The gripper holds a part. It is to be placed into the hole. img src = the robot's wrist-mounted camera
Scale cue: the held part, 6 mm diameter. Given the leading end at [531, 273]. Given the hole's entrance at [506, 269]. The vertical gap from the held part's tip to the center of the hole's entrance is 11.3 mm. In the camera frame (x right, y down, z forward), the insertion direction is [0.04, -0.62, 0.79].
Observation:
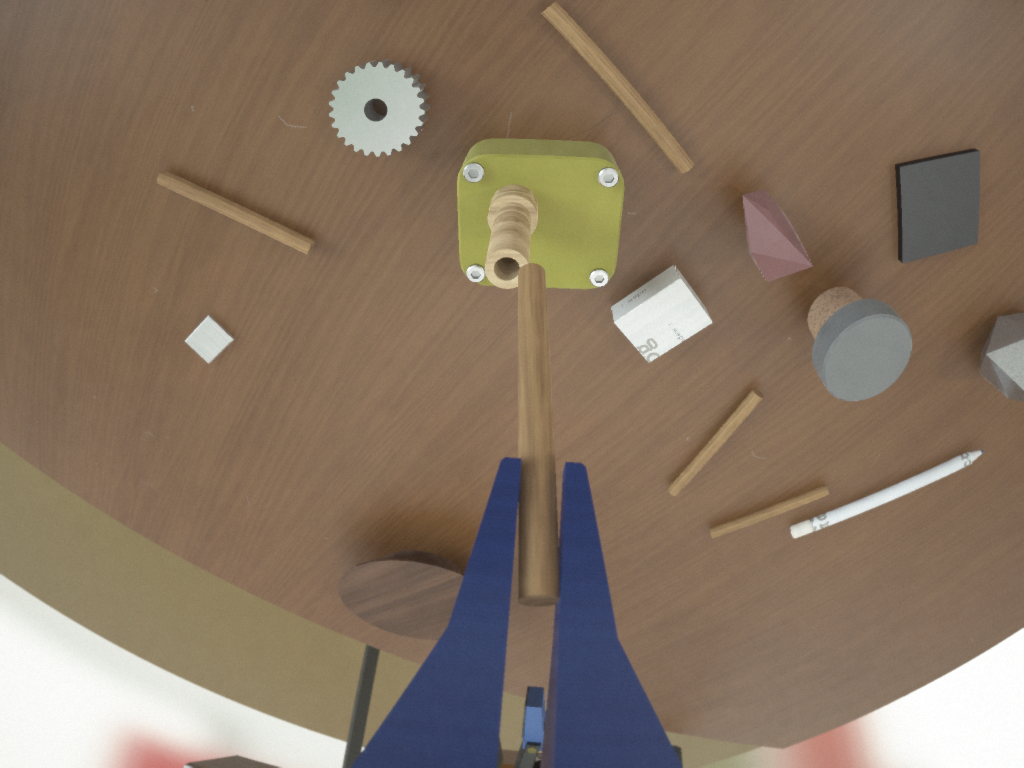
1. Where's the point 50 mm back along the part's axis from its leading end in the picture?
[537, 476]
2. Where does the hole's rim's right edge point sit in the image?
[520, 270]
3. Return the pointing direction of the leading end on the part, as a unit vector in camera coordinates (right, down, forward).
[0.01, -0.78, 0.63]
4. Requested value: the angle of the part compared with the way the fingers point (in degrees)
9°
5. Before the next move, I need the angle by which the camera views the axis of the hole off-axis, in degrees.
26°
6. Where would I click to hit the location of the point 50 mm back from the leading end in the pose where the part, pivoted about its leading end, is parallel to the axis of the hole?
[526, 431]
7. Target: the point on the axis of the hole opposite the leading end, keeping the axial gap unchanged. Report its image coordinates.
[504, 291]
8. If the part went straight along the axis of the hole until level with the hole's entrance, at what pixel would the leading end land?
[532, 252]
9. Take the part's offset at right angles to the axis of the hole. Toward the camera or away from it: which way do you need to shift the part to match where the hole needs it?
Away
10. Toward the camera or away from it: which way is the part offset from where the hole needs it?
Toward
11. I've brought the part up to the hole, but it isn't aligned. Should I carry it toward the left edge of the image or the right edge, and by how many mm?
The left edge, 6 mm
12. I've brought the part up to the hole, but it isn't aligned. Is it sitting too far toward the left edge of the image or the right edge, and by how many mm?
The right edge, 6 mm
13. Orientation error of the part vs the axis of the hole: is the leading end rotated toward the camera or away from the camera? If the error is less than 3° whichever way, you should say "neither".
Toward
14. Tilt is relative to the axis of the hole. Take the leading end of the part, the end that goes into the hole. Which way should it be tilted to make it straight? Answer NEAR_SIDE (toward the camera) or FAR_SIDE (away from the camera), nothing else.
FAR_SIDE
